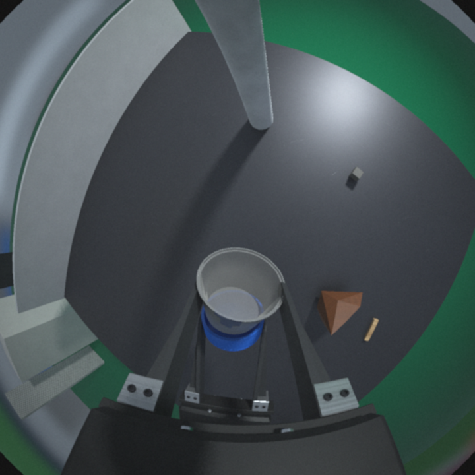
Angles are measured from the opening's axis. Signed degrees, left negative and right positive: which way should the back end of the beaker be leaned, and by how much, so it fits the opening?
-9°

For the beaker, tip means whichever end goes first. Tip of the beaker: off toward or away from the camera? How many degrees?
Away, 8°
